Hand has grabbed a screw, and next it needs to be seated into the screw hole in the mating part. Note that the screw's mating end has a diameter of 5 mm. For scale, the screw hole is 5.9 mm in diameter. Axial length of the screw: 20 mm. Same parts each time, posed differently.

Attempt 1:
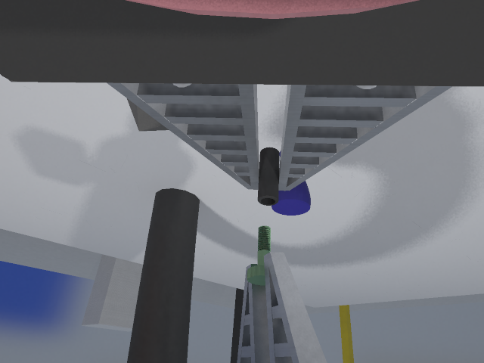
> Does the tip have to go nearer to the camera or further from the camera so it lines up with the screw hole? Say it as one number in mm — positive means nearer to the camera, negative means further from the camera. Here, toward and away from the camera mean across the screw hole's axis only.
1
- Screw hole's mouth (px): [267, 201]

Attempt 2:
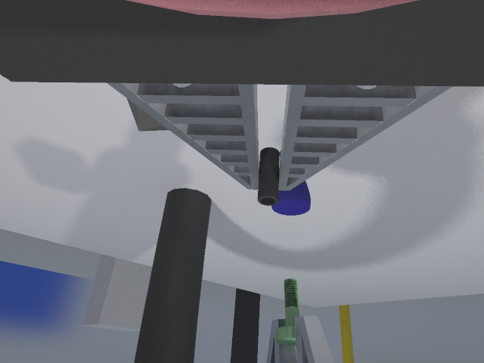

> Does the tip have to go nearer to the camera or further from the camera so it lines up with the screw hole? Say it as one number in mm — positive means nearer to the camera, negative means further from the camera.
3
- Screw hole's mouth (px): [267, 201]

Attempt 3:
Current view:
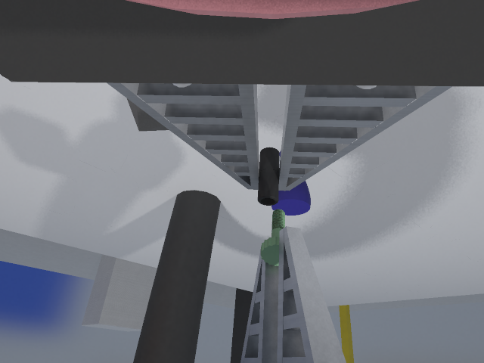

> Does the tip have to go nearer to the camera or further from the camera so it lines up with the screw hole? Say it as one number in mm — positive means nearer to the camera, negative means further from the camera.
-1
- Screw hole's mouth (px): [267, 201]
